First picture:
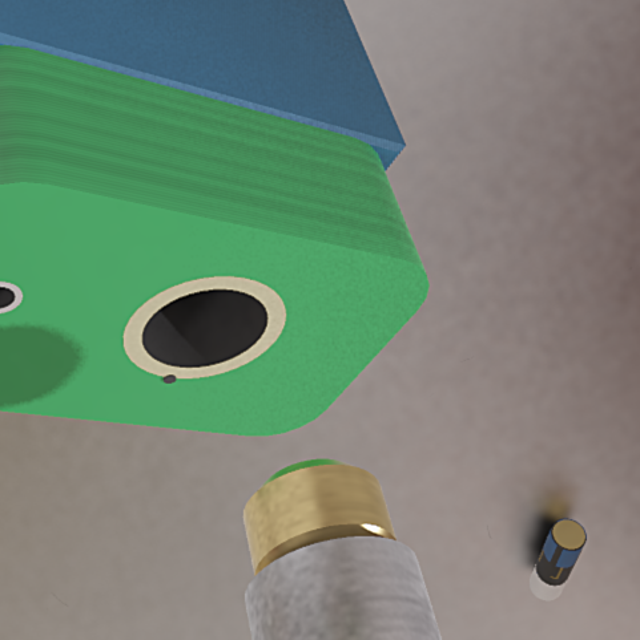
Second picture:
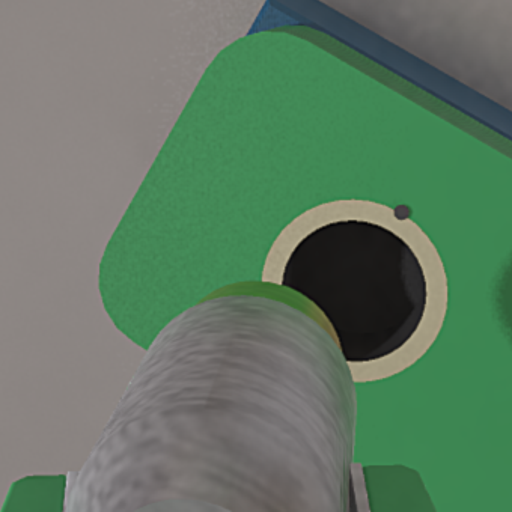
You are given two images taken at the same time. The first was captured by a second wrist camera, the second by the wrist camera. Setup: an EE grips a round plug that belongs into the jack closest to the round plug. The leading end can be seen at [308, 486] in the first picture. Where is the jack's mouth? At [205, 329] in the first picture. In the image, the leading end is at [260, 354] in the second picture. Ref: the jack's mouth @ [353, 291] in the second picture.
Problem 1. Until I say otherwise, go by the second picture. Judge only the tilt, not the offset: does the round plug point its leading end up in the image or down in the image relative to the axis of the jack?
up
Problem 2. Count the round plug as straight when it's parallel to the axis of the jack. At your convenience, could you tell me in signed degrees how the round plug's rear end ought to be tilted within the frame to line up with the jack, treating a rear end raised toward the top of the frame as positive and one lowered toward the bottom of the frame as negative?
+3°
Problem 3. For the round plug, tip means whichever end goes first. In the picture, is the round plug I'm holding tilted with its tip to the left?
Yes
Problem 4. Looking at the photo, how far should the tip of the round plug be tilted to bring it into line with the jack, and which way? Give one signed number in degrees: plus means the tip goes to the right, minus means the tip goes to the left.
2°
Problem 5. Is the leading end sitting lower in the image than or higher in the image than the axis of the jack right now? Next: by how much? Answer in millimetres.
lower, 0.6 mm
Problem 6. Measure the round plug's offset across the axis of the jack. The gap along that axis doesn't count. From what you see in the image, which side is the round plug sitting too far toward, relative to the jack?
The left
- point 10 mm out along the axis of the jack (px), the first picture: [218, 385]
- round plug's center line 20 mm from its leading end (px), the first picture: [342, 628]
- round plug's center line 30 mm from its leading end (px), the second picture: [224, 471]
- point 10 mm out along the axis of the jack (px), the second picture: [347, 310]
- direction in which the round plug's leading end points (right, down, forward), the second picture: [0.14, -0.15, 0.98]
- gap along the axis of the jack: 28.5 mm
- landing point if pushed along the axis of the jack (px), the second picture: [289, 292]
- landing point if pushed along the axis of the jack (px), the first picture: [261, 317]
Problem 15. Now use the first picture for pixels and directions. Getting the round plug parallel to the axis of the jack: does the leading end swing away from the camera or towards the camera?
towards
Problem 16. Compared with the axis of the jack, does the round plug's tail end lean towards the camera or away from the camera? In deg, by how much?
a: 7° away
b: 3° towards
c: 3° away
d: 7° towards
b
